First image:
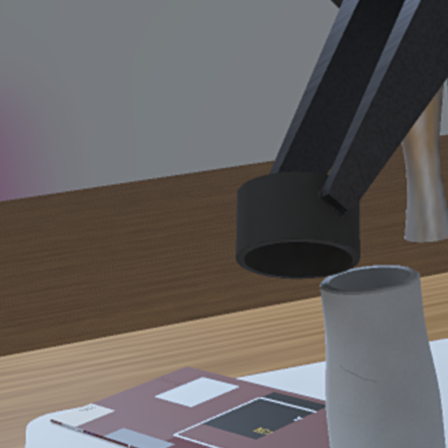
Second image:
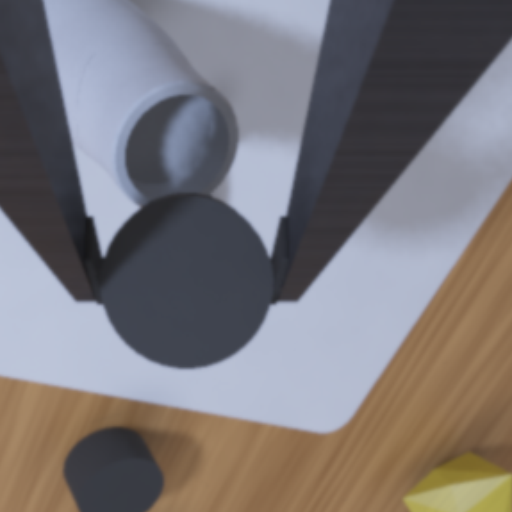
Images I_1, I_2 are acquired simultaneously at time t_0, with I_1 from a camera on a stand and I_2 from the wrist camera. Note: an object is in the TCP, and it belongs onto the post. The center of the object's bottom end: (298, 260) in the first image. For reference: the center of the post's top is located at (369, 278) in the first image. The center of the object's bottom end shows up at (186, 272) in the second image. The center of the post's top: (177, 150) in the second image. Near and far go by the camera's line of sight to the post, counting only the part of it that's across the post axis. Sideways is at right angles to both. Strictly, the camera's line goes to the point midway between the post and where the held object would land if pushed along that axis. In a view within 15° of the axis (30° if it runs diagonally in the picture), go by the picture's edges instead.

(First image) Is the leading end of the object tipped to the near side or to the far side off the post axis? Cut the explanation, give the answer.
near side
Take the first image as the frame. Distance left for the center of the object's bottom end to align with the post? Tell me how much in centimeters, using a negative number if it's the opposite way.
-1.76
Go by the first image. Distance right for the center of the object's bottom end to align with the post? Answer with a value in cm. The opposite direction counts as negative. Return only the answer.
1.76
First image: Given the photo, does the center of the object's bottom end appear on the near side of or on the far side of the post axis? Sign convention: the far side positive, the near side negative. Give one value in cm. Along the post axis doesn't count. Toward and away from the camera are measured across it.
-1.16
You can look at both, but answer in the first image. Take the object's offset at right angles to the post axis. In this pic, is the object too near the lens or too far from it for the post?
Too near
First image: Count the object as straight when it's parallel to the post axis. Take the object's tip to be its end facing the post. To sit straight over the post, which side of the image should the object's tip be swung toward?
Right
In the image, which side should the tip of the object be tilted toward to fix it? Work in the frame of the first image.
Right
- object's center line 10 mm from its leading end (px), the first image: (298, 222)
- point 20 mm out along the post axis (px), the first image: (361, 204)
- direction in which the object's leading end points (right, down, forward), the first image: [0.04, 0.94, -0.34]
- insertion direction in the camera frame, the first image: [0.09, 0.97, 0.23]
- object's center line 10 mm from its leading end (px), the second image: (186, 279)
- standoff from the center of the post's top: 1.00 cm
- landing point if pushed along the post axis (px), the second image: (167, 248)
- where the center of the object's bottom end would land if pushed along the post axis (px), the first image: (303, 298)
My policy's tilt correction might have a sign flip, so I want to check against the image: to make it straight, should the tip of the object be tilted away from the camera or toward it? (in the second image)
The tip should be tilted toward the camera.
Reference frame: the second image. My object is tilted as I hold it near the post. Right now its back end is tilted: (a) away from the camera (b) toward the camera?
b
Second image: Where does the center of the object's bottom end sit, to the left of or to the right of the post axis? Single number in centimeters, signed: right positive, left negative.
-1.40
